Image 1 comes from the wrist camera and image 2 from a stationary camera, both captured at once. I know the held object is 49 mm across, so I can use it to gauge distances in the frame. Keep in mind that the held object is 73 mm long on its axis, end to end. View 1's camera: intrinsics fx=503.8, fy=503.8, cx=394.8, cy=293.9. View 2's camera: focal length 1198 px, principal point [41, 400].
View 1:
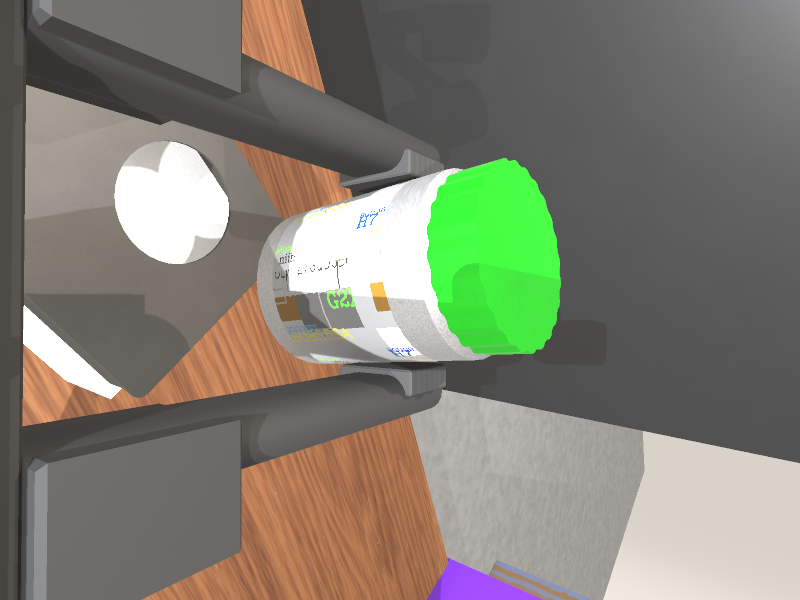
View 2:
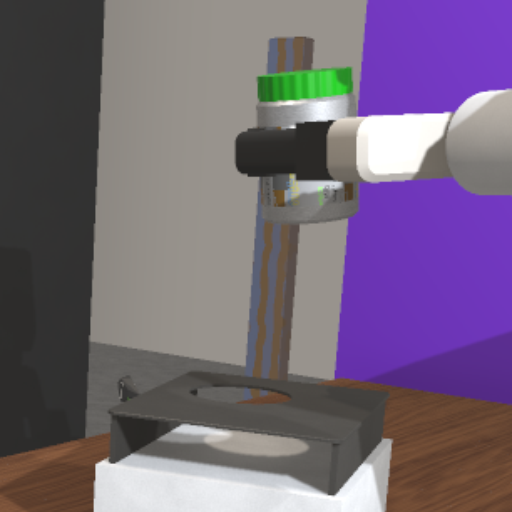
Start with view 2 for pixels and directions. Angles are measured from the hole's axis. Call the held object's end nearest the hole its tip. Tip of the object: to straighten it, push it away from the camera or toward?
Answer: Toward
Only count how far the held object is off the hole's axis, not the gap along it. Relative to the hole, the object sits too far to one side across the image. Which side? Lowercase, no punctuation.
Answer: right
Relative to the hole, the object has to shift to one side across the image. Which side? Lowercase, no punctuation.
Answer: left
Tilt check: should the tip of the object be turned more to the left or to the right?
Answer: left
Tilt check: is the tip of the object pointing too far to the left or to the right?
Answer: right
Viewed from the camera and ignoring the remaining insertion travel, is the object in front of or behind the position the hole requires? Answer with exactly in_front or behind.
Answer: behind
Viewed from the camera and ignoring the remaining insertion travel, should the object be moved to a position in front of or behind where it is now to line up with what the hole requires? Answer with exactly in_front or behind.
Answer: in_front
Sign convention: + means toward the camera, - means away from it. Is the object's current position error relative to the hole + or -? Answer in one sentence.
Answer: The error is -.
